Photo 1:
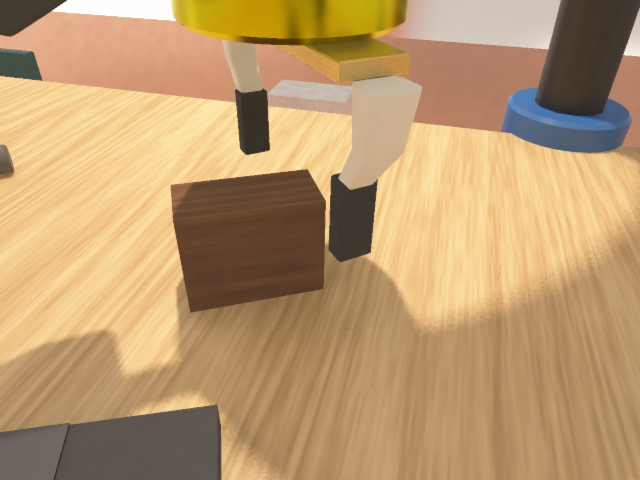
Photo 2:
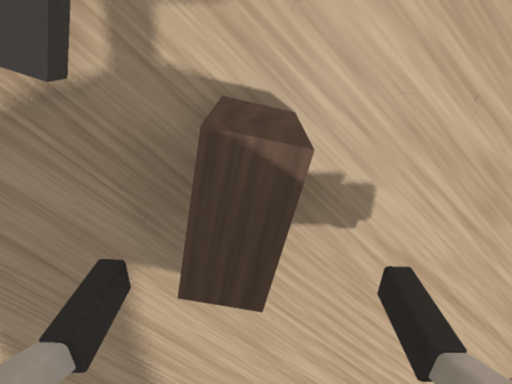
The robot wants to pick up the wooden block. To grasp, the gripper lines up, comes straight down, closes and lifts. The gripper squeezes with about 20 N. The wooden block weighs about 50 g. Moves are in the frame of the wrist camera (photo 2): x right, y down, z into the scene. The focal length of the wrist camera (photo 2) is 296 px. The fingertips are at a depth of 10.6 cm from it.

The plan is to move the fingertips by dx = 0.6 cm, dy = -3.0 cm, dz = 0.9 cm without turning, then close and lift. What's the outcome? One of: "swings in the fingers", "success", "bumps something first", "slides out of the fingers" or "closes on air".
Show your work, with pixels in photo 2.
Open fingertips: (153, 191) and (385, 197)
Their height above the table: 1.7 cm
Way in: clear.
The fingers overlap it by 2.9 cm from their tips.
Width at the pads: 3.0 cm
Once gripped, the pads press on it about 5° from head-on.
Weight: about 50 g
Center of mass: (241, 197), 0.2 cm horizontally from the middle of where it's gripped
The pads can hold that.
Answer: success

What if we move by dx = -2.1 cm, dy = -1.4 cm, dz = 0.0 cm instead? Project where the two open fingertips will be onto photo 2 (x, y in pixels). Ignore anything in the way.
(69, 234) and (320, 240)

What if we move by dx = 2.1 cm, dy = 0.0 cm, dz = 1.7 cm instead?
(197, 262) and (413, 268)

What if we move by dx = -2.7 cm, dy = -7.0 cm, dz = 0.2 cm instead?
(58, 80) and (304, 86)

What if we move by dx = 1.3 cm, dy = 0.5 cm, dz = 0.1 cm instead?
(165, 286) and (413, 292)

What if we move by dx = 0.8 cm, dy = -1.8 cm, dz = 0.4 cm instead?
(154, 221) and (395, 227)
